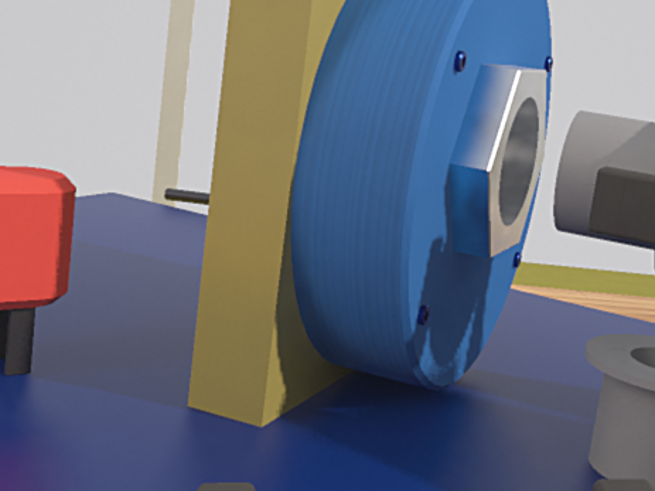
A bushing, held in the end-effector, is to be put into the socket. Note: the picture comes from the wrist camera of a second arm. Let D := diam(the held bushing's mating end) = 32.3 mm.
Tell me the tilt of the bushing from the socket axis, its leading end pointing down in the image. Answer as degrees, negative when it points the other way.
0.0
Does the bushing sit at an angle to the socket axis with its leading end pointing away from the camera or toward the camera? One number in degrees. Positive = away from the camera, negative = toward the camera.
0.0
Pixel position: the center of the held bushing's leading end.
[570, 171]
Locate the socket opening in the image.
[519, 162]
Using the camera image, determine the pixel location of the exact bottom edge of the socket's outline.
[507, 226]
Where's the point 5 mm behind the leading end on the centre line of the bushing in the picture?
[589, 174]
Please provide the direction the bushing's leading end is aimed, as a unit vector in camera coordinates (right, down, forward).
[-0.92, -0.19, 0.33]
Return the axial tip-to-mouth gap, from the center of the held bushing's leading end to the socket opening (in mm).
14
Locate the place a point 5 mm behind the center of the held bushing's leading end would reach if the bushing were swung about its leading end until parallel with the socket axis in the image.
[589, 174]
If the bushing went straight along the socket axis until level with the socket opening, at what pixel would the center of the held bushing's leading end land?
[520, 161]
